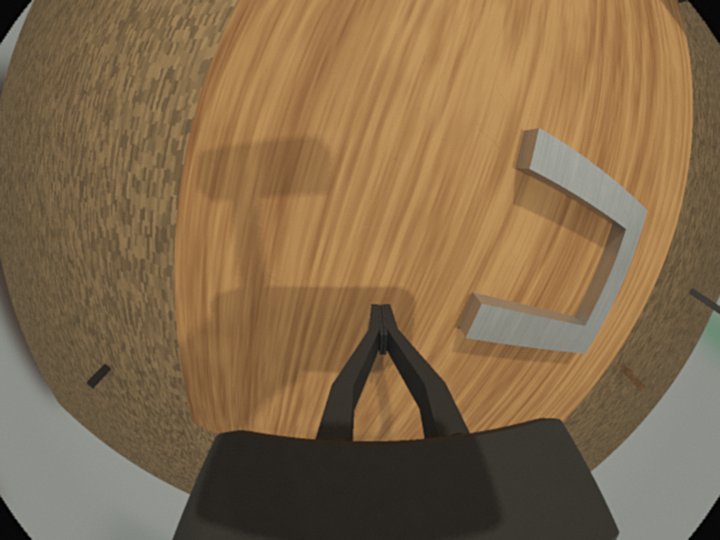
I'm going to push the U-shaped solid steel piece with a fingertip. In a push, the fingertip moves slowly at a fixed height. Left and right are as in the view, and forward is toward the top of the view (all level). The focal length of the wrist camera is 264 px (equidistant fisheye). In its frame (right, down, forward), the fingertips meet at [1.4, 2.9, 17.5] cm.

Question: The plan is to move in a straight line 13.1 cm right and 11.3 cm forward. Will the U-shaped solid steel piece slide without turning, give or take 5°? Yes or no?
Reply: No

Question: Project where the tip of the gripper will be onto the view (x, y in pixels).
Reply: [569, 161]

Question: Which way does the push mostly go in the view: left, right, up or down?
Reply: right

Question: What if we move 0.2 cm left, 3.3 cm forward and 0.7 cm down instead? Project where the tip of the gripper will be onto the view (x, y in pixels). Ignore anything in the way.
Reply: [377, 263]

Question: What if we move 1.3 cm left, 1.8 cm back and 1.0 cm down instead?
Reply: [361, 328]

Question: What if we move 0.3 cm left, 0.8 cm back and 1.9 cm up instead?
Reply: [376, 341]

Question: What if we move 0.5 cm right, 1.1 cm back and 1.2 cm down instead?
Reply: [385, 318]
